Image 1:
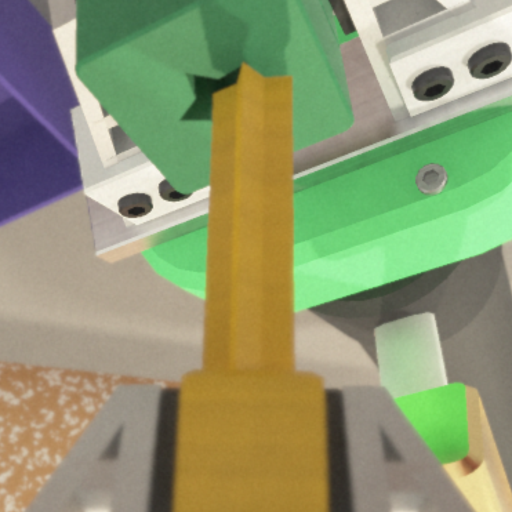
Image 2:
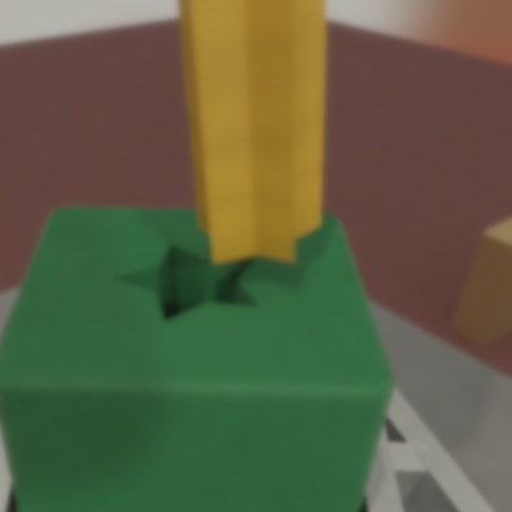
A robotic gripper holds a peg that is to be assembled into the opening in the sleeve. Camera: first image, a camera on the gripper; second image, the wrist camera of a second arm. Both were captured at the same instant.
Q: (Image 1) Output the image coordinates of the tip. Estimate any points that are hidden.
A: (256, 91)
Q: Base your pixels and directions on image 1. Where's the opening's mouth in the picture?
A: (223, 101)
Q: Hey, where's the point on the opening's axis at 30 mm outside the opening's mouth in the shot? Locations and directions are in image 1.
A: (245, 333)
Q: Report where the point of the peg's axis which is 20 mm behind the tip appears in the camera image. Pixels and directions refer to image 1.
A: (253, 251)
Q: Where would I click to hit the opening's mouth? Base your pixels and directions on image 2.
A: (192, 279)
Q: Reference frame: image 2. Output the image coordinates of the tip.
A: (257, 241)
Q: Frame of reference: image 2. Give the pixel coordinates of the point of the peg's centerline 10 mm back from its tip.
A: (252, 95)
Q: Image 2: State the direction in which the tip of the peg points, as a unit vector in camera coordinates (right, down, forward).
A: [0.11, 0.76, 0.64]
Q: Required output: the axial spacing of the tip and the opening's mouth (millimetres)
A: 2 mm
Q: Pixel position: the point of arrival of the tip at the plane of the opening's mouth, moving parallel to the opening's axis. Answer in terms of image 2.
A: (254, 270)
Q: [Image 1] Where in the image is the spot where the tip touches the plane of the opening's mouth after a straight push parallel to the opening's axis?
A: (254, 75)
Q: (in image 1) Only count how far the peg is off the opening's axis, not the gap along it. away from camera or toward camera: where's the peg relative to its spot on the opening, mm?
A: toward camera, 3 mm
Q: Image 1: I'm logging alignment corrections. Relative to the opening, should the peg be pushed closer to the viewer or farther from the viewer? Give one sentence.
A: It should be pushed farther from the viewer.
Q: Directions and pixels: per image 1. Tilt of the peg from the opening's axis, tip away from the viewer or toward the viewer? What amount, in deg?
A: Toward, 3°
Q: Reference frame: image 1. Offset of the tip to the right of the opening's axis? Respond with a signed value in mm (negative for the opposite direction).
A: 4
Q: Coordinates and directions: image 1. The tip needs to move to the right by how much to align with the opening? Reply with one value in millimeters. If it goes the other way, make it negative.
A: -4
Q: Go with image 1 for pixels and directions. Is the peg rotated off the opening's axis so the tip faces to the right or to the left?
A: Right
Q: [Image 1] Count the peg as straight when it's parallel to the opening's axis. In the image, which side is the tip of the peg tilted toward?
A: Right
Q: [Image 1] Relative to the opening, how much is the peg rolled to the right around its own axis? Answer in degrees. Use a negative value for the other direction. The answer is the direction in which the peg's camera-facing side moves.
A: 26
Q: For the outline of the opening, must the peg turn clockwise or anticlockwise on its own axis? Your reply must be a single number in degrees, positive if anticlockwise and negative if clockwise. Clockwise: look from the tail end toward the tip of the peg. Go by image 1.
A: 26
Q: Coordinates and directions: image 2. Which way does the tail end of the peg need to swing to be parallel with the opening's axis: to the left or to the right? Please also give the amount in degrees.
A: Right, 7°
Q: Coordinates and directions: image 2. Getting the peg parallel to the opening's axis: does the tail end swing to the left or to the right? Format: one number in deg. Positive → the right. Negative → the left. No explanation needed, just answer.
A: 7
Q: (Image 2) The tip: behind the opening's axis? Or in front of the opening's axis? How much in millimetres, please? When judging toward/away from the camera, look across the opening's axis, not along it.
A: Behind, 2 mm
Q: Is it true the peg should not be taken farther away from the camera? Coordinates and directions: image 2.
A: Yes
